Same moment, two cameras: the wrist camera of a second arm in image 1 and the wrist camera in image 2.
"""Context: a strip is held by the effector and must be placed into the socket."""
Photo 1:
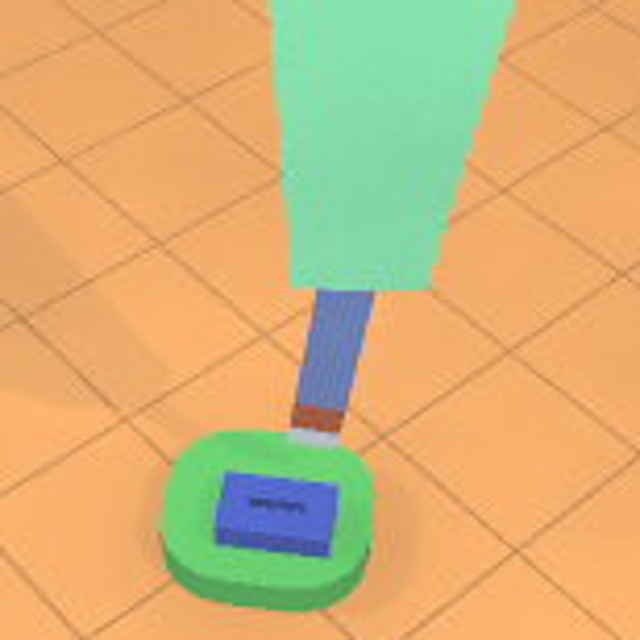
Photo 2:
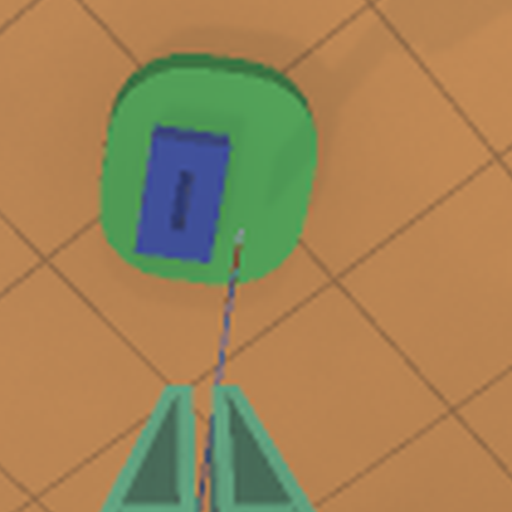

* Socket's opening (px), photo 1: [277, 503]
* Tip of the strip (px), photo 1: [311, 443]
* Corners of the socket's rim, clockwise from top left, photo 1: [249, 496], [306, 503], [305, 511], [247, 504]
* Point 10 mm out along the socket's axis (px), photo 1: [278, 462]
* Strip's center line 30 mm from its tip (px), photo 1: [338, 323]
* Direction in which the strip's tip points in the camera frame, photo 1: [-0.13, 0.59, 0.80]
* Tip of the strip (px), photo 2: [237, 252]
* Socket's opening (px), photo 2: [182, 202]
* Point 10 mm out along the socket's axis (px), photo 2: [182, 233]
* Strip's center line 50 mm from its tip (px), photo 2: [202, 486]
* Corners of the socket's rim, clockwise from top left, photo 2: [181, 173], [192, 174], [183, 231], [171, 229]
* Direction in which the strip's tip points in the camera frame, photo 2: [0.11, -0.47, 0.88]
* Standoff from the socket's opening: 5.2 mm
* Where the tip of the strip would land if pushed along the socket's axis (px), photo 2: [235, 236]
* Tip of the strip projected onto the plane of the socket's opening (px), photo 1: [310, 465]
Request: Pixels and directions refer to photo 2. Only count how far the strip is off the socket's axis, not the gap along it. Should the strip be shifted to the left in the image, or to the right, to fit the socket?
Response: It should be shifted to the left.
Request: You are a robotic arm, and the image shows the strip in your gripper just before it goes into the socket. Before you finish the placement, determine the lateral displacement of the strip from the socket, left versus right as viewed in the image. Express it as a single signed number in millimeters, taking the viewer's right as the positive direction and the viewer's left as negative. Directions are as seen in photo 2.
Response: +7.1 mm
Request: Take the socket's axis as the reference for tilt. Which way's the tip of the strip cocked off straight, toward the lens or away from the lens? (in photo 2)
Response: Toward
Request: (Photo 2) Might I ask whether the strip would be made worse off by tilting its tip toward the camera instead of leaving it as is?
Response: Yes
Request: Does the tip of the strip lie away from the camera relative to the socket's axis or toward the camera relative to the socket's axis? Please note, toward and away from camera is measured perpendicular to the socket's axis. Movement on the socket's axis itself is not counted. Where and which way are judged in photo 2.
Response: Away
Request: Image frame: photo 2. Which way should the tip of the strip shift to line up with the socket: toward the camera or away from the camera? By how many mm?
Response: Toward, 5.6 mm
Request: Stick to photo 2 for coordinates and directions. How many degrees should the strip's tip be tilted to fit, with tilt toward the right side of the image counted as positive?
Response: -7°
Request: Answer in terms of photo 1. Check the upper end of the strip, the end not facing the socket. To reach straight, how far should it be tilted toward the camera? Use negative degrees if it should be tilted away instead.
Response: -6°
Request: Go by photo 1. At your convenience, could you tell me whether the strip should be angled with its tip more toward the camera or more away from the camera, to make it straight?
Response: Toward
